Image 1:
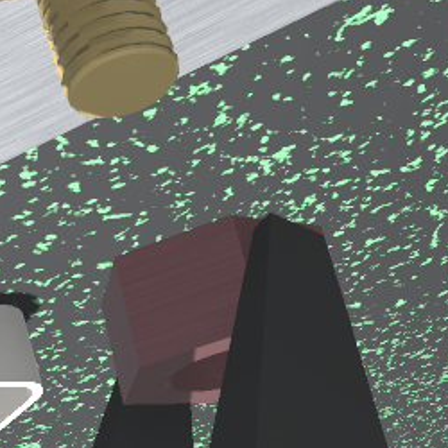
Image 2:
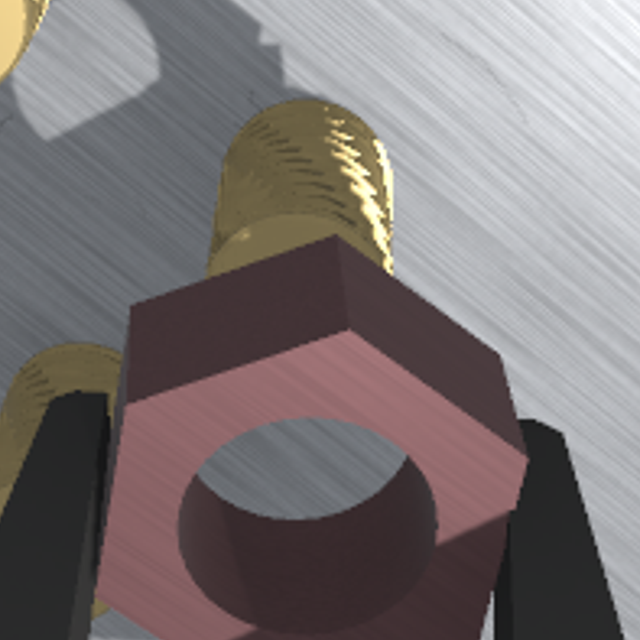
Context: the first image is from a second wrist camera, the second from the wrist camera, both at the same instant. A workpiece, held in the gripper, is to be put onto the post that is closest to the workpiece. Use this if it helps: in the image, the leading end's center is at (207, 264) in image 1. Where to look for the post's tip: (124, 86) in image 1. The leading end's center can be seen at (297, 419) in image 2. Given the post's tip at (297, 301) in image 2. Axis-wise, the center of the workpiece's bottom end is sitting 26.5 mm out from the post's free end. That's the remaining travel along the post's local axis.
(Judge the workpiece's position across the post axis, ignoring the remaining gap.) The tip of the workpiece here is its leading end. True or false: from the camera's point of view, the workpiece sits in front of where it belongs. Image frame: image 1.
False
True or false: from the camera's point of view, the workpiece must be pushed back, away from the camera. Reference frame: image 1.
False
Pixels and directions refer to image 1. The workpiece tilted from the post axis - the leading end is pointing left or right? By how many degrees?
Right, 5°
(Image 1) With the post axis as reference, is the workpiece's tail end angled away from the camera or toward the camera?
Away
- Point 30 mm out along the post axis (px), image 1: (195, 287)
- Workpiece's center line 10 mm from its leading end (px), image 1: (227, 339)
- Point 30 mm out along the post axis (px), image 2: (283, 489)
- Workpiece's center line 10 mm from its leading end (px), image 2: (304, 498)
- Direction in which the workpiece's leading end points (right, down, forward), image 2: [0.02, -0.45, 0.89]
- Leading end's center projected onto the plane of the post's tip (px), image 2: (307, 261)
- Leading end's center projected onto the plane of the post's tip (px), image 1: (145, 91)
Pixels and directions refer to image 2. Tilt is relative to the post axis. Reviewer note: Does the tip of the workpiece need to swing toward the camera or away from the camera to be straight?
The tip needs to swing 2° away from the camera.
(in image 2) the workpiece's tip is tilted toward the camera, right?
yes
